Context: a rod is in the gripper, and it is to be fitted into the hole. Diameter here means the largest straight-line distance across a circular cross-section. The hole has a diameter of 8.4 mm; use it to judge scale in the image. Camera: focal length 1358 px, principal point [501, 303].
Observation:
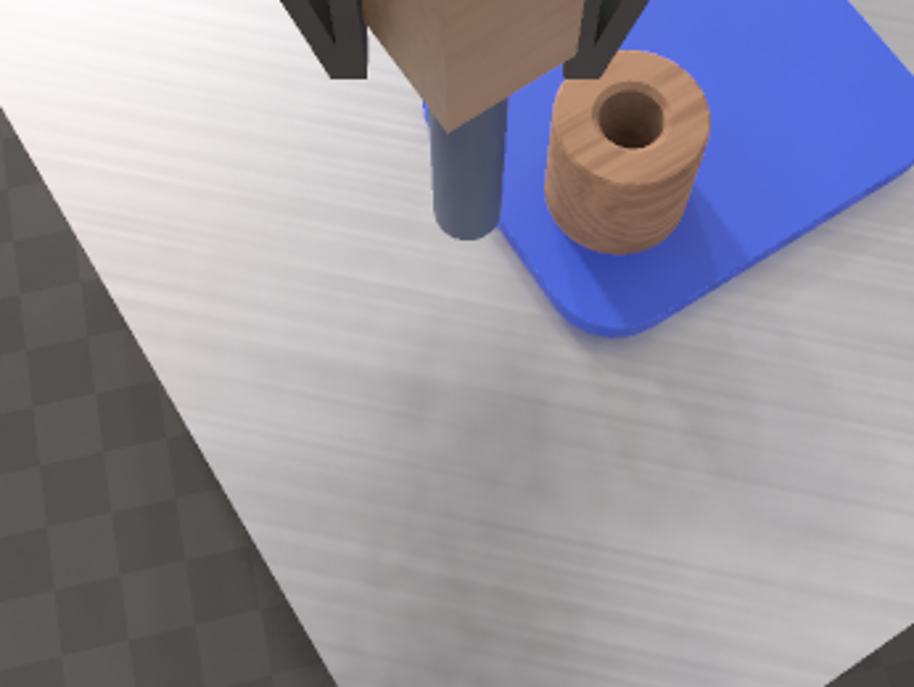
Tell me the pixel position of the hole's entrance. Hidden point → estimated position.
[632, 116]
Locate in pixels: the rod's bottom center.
[467, 210]
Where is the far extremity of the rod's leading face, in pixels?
[471, 183]
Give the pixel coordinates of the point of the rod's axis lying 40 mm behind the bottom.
[468, 37]
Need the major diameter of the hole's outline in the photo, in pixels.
67 px
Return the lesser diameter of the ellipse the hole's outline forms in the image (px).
58 px
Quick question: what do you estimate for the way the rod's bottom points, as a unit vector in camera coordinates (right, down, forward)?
[-0.03, 0.33, 0.94]
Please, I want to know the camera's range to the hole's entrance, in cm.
17.4 cm
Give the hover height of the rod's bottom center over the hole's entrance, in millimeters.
4.3 mm
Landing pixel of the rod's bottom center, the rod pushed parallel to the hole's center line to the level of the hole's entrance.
[467, 226]
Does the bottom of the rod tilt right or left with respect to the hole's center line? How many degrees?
left, 0.5 degrees
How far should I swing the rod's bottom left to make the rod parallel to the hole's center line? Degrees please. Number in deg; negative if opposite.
-0.5
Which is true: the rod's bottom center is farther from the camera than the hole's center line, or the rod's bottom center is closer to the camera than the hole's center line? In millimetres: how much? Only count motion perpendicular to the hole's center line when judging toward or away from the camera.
closer, 17.9 mm
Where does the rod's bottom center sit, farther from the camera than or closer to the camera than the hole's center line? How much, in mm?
closer, 17.9 mm
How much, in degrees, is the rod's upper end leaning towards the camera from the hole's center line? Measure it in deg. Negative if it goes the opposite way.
2.8
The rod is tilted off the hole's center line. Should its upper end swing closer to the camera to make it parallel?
no
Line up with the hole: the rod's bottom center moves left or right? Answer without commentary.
right
